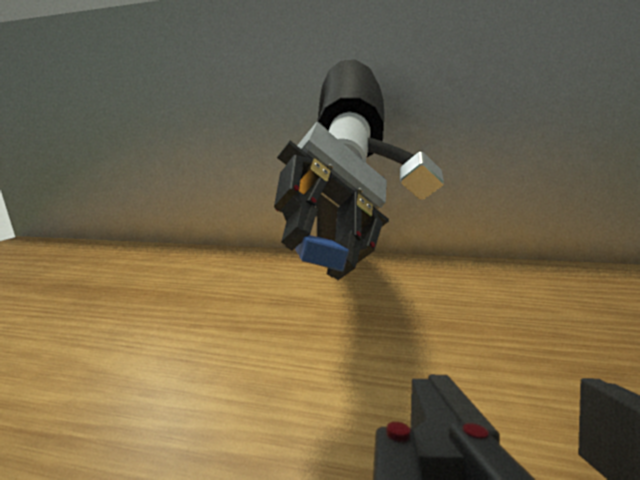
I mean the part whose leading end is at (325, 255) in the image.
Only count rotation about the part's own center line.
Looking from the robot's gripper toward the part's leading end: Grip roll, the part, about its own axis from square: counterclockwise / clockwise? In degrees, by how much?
20° clockwise
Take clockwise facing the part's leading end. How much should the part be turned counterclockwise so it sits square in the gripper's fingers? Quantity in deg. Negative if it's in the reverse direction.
-20
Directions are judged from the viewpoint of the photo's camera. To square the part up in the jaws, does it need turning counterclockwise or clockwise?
Clockwise
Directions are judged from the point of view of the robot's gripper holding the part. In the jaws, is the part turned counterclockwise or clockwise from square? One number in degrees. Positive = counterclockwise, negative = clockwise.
-20
